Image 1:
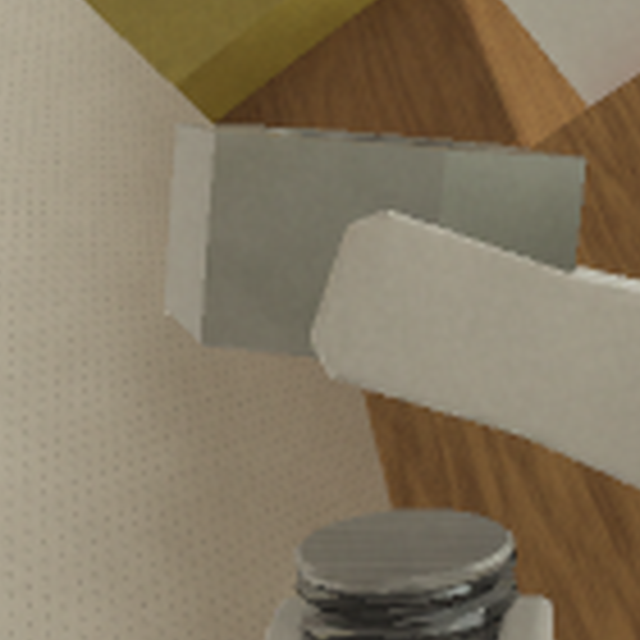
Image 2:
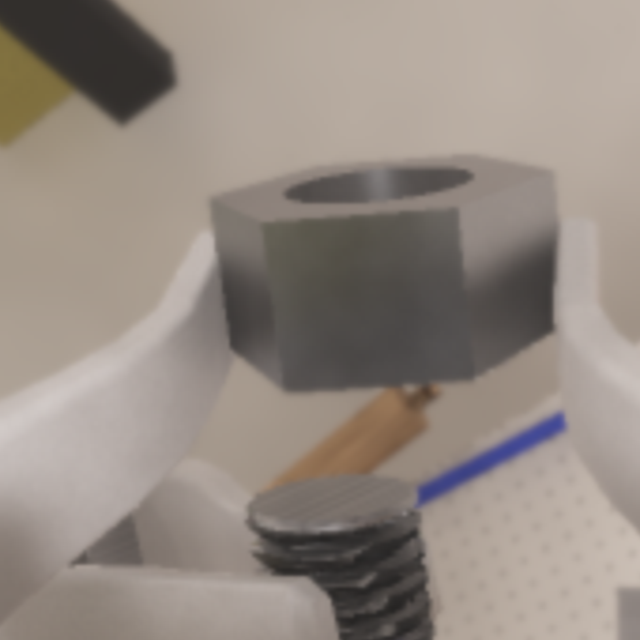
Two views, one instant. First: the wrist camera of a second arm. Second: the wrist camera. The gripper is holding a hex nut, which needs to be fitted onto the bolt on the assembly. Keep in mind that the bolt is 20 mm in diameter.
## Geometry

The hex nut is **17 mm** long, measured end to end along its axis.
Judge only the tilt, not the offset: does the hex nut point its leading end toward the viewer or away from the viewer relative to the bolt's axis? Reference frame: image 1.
Toward
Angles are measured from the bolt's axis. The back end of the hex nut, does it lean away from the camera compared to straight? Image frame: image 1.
Yes
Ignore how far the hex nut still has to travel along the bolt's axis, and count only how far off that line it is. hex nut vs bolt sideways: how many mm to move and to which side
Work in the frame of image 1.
2.6 mm, right
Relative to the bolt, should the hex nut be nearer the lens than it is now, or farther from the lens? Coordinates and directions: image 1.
Nearer
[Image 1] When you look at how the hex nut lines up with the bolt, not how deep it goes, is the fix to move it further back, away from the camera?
No
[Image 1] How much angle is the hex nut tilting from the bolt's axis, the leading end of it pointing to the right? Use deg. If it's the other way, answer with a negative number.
-8
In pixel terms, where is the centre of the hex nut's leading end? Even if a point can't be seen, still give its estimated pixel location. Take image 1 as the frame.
(359, 330)
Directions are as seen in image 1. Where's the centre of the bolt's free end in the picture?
(403, 541)
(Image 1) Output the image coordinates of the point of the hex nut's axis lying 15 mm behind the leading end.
(373, 161)
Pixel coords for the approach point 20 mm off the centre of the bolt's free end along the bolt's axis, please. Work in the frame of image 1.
(388, 312)
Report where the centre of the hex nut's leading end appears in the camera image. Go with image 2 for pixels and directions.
(395, 339)
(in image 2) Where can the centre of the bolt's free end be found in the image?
(331, 496)
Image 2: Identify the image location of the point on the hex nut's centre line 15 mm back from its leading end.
(380, 202)
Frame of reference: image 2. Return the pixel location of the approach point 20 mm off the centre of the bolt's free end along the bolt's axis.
(312, 317)
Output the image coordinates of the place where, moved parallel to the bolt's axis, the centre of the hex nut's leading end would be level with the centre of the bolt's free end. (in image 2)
(410, 491)
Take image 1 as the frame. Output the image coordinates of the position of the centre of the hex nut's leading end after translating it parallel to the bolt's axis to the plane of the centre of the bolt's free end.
(371, 514)
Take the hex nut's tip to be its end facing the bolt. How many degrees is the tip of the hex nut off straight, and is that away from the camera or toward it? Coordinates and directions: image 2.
8°, away from the camera
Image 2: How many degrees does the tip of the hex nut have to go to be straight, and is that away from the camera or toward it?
8°, toward the camera
